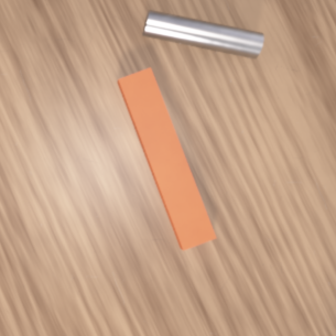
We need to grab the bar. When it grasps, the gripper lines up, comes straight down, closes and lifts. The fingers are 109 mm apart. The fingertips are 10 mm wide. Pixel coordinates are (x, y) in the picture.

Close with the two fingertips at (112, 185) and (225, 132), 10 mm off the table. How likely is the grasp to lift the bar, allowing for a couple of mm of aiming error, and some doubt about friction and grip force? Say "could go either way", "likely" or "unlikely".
could go either way
